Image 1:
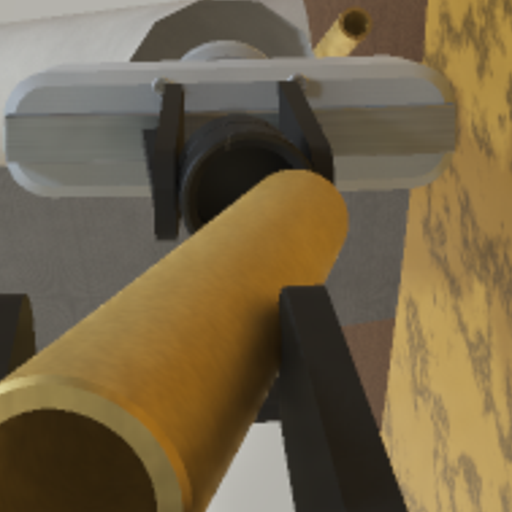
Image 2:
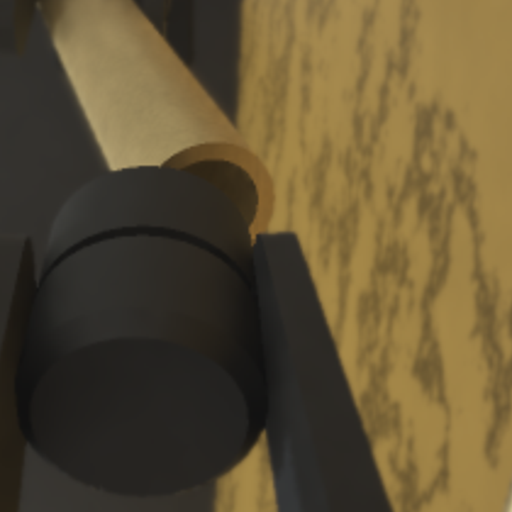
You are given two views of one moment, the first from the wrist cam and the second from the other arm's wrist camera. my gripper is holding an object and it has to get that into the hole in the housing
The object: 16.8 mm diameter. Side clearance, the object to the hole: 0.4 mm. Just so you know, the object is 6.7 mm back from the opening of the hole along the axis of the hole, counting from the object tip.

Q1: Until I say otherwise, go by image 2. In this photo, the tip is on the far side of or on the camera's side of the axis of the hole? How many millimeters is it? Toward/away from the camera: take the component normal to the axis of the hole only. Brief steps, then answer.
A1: Tip at (207, 207), hole at (150, 254)
Gap along the axis ≈ 6.7 mm
Pushed straight in, it lands at (208, 236)
Its miss has a component of 18.8 px towards the camera
Scale that way ≈ 7.57 px/mm
Offset = 18.8 / 7.57 = 2.5 mm
=> Camera's side, 2.5 mm

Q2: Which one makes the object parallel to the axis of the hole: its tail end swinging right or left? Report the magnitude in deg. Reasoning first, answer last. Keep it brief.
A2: Tip at (207, 207)
50 mm back along its center line: (123, 71)
If it were straight, that would be at (203, 57)
The difference has a component of 79.6 px left
At about 6.15 px/mm, that's 79.6 / 6.15 = 12.9 mm
Its tail end leans asin(12.9 / 50) = 15° that way, so its tip points right
=> Right, 15°

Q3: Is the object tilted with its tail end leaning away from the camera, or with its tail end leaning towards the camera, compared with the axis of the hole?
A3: Away
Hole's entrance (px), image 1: (250, 200)
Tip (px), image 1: (295, 221)
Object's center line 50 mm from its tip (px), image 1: (237, 292)
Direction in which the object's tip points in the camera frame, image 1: [0.24, 0.01, 0.97]
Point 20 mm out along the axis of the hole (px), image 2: (156, 173)
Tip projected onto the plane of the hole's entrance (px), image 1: (290, 213)

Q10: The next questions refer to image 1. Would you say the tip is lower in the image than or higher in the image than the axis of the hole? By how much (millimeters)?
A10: Lower, 2.2 mm

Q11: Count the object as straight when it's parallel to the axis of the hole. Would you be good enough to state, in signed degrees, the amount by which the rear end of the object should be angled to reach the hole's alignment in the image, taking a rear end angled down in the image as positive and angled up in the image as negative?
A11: +2°
